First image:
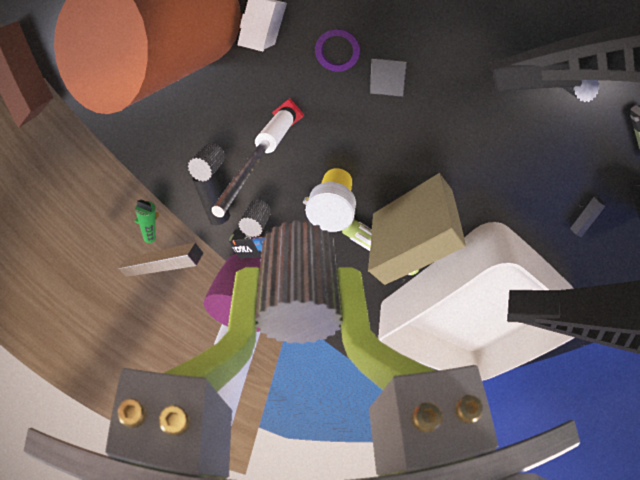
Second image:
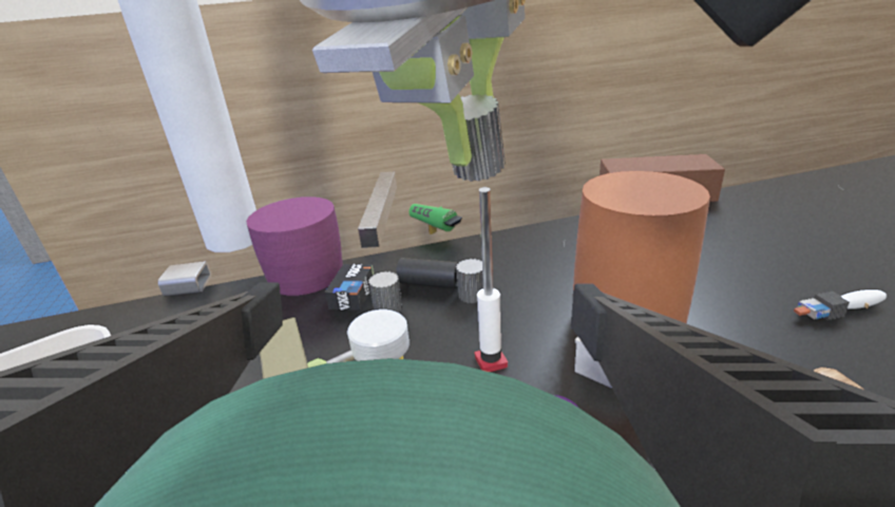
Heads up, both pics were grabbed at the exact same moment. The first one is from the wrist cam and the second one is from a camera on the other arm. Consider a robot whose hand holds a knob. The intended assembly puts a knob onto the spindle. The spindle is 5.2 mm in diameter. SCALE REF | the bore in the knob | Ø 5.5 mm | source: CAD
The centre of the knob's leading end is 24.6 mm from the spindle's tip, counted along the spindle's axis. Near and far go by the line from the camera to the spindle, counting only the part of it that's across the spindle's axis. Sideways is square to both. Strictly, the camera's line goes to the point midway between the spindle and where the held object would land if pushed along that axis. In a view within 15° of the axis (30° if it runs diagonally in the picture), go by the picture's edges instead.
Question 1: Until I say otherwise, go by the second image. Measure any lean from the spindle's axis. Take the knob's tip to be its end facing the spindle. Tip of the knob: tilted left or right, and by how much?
Right by 6°

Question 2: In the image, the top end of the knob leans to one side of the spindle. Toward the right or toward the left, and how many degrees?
Toward the left, 6°

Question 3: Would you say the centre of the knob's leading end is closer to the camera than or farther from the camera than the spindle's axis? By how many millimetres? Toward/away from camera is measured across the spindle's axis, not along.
closer, 40.4 mm

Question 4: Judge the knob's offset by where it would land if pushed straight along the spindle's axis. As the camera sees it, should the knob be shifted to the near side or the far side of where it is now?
the far side

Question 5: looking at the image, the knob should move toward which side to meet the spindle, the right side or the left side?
the right side

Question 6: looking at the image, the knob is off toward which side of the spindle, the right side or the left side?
the left side

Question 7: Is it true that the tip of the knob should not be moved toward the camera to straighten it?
No
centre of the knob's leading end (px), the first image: (298, 247)
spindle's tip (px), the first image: (217, 211)
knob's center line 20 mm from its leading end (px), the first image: (298, 311)
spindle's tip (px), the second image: (484, 189)
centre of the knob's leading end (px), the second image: (479, 167)
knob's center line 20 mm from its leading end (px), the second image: (471, 116)
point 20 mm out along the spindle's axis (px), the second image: (482, 147)
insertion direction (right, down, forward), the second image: [0.08, 0.87, 0.49]
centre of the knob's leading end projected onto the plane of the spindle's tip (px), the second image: (481, 227)
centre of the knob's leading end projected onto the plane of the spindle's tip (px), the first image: (316, 194)

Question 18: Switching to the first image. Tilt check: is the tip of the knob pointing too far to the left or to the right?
left

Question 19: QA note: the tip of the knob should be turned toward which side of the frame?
Right
